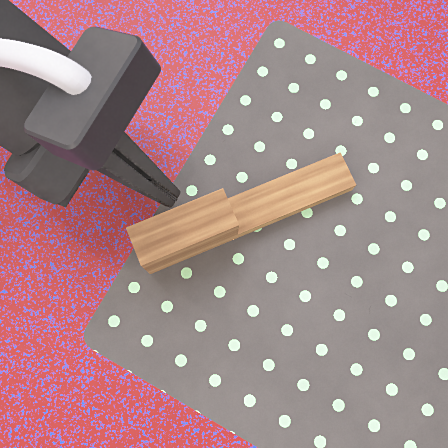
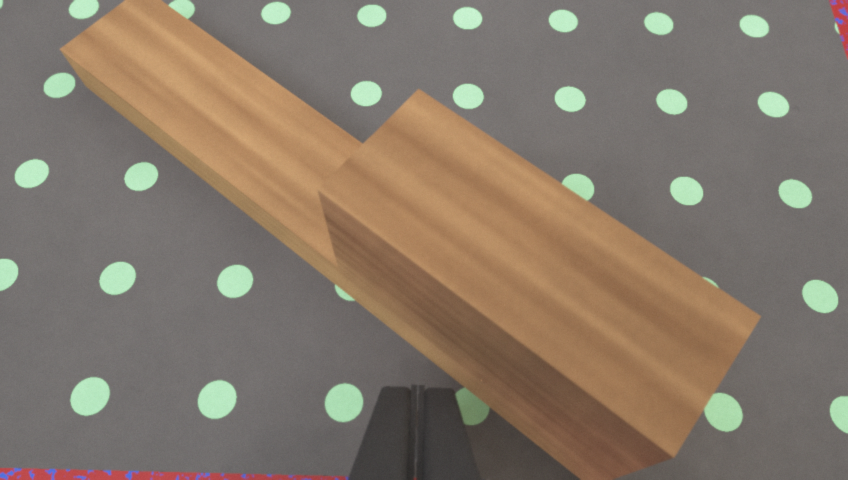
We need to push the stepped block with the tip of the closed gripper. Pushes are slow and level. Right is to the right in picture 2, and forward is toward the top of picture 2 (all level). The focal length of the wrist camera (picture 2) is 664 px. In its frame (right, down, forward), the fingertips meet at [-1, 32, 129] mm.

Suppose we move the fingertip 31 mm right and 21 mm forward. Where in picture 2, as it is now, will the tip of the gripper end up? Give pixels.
[567, 303]

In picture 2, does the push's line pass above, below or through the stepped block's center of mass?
Below it

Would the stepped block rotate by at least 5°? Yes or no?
Yes

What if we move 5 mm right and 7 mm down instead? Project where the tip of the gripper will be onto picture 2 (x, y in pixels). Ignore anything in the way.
[440, 413]

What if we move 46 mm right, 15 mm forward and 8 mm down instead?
[631, 342]
